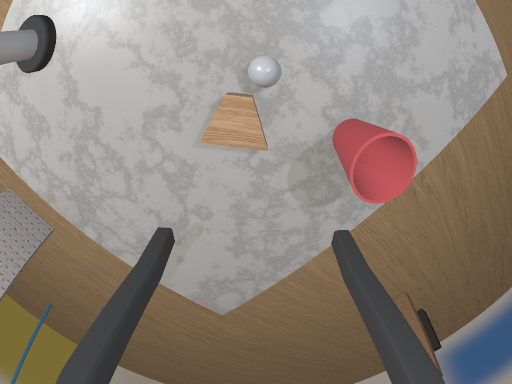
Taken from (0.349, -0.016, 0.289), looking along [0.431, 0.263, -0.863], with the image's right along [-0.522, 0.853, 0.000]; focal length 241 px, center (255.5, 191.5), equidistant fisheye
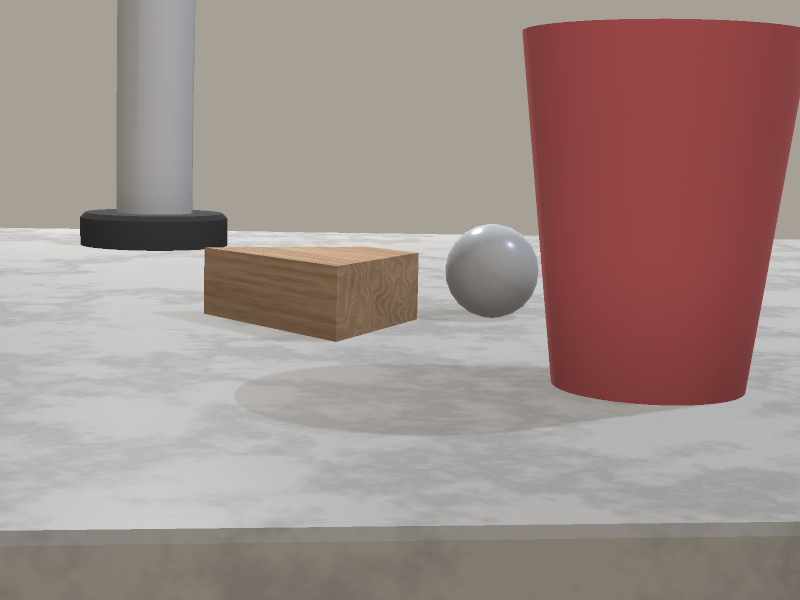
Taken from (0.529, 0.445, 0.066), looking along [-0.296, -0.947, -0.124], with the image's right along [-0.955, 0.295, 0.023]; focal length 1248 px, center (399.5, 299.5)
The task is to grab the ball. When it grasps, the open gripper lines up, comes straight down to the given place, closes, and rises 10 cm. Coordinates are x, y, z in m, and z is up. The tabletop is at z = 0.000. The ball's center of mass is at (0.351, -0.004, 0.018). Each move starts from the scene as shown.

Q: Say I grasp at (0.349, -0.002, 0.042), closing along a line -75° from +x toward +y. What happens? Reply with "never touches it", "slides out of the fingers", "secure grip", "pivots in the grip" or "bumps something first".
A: never touches it

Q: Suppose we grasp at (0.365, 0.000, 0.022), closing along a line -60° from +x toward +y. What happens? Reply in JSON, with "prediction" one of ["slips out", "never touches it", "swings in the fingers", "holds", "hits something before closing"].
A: {"prediction": "slips out"}

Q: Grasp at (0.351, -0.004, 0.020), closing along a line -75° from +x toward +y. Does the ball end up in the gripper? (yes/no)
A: yes

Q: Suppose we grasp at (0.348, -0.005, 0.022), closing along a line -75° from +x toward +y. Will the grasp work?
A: Yes

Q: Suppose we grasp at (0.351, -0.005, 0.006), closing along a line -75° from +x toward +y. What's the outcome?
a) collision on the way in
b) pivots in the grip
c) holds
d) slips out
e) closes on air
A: c
